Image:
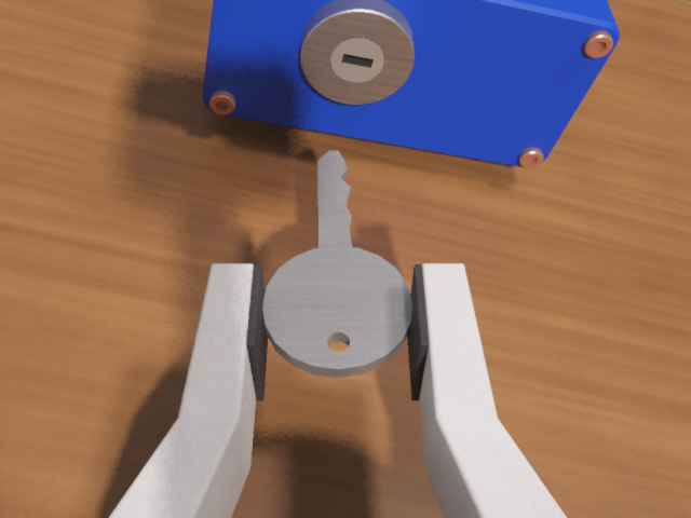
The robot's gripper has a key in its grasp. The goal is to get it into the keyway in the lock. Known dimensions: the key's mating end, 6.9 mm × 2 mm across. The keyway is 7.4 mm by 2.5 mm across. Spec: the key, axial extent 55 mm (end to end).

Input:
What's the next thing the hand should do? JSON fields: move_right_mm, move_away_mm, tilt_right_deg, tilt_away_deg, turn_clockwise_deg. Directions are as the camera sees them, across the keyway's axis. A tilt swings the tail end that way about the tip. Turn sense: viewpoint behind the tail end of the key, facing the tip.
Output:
{"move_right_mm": 5.7, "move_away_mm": -2.0, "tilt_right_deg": -1, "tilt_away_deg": 0, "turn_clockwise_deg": 13}
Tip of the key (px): (333, 154)
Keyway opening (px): (357, 60)
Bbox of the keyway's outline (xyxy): [341, 53, 373, 67]
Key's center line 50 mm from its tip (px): (338, 350)
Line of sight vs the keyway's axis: 36°
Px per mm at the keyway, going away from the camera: 3.4
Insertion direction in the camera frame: [0.00, -0.78, 0.63]
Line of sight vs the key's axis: 43°
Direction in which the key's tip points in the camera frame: [-0.02, -0.78, 0.62]
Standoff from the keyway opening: 3.05 cm
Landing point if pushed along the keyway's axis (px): (334, 67)
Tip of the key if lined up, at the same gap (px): (359, 146)
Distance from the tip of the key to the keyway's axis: 0.60 cm
